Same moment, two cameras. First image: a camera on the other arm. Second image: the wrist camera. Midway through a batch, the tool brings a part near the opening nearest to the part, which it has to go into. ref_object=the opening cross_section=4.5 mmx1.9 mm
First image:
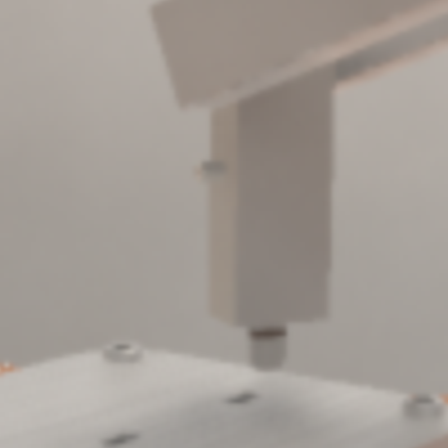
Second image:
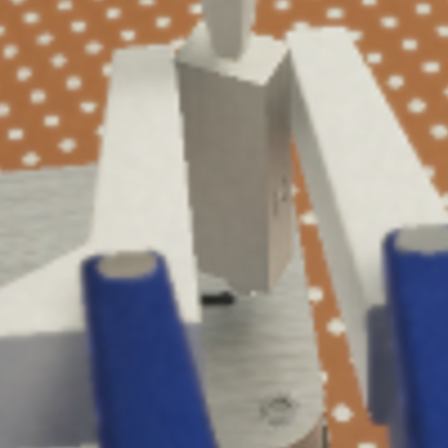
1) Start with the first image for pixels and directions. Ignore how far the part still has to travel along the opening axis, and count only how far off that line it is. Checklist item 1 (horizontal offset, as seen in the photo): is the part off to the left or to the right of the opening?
Right
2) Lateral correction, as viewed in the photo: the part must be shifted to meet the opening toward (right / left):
Left
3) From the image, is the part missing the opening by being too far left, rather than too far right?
No
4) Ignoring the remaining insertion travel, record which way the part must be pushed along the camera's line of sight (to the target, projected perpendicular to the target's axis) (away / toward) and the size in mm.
Toward, 2 mm
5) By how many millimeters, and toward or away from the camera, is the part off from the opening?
2 mm away from the camera.
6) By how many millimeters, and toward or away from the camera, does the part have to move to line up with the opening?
2 mm toward the camera.
